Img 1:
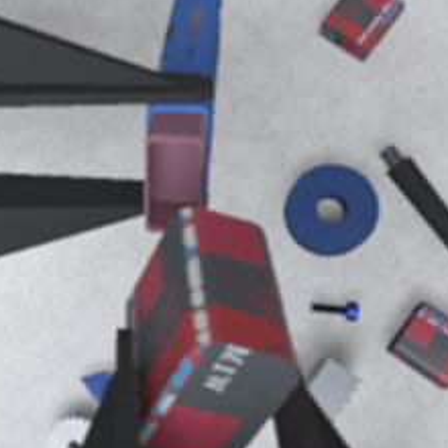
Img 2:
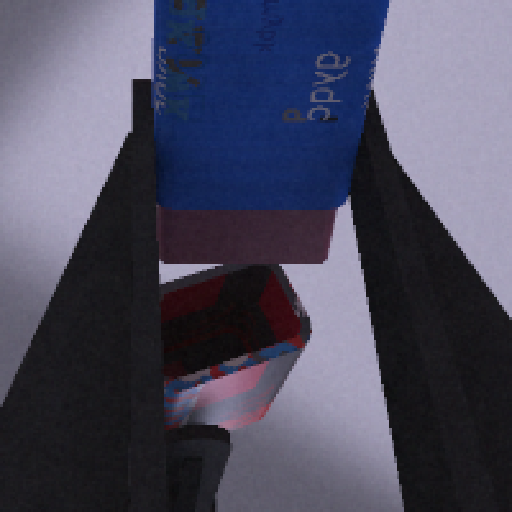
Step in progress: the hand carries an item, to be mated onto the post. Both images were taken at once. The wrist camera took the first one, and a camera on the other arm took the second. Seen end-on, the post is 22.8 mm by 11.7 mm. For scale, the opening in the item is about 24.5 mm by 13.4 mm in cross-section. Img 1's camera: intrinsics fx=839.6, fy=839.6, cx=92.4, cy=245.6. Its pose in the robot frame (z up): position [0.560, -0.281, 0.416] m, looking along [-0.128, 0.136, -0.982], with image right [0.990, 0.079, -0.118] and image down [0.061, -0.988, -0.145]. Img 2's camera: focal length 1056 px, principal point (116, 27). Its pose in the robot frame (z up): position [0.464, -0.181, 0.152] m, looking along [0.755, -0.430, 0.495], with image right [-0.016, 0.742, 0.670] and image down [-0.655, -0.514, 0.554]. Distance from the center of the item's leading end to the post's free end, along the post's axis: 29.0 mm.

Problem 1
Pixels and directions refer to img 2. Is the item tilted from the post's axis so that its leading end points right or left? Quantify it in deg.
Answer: 8° right
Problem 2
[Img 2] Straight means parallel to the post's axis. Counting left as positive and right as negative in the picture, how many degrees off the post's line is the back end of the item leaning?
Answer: 8°
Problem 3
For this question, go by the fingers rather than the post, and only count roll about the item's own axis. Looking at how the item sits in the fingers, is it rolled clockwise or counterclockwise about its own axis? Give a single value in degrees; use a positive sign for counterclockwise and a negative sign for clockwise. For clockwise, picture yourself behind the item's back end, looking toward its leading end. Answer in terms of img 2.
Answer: -20
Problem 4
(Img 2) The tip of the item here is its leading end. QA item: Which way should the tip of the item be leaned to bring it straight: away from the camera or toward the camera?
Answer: The tip should be leaned 7° away from the camera.
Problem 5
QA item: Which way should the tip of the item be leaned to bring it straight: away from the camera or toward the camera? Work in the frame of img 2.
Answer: The tip should be leaned 7° away from the camera.
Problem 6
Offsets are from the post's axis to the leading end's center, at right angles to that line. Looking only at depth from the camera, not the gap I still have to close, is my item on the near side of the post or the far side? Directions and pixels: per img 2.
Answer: It's on the far side.
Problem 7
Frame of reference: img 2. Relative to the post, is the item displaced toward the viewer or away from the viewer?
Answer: Away from the viewer
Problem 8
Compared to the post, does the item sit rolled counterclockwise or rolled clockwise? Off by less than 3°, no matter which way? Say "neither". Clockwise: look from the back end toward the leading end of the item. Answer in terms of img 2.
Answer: clockwise
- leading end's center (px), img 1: (192, 274)
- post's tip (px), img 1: (173, 186)
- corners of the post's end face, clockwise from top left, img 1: (144, 134), (204, 137), (200, 235), (144, 232)
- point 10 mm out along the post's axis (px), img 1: (169, 212)
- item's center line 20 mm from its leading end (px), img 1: (204, 361)
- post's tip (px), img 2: (239, 229)
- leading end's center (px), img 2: (218, 319)
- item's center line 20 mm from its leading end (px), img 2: (196, 371)
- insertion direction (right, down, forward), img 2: [0.00, -0.76, -0.65]
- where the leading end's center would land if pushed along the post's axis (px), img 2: (231, 197)
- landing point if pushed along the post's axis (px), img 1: (201, 190)
